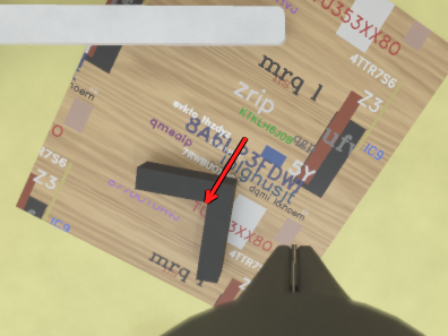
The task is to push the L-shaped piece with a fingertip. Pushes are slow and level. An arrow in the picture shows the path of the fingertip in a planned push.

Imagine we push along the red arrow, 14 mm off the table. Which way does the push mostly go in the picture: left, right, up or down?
down

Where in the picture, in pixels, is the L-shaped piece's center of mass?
(201, 211)

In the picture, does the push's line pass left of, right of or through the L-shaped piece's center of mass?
Through it

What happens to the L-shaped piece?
It slides along with almost no turn.
